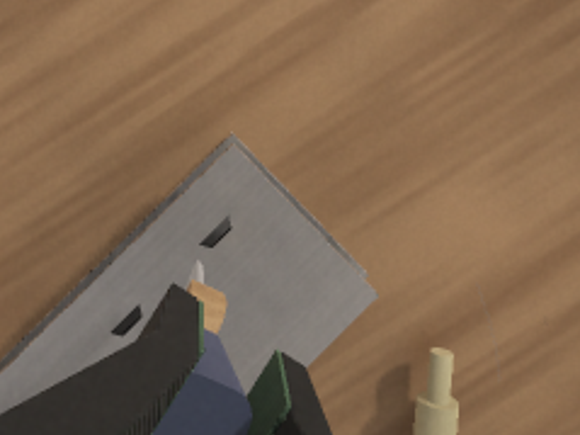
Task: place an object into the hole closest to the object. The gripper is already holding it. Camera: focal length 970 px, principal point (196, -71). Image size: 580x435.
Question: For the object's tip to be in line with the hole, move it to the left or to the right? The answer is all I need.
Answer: right

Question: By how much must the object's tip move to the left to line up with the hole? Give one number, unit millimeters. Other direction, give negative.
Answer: -4.2

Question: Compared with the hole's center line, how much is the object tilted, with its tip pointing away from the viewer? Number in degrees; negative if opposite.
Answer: -3

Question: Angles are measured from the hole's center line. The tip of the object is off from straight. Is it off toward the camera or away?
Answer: toward

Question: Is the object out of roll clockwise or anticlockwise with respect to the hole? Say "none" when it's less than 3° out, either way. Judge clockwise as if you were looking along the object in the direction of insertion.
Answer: anticlockwise

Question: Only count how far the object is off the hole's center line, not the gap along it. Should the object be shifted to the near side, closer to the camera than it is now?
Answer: Yes

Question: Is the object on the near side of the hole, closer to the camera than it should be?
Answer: No
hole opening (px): (217, 234)
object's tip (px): (193, 276)
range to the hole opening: 20.4 cm

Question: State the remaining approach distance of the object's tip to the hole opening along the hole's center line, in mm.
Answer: Unclear when looking along the axis: roughly 2 to 23 mm. A side view would settle it.
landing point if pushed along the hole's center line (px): (195, 257)
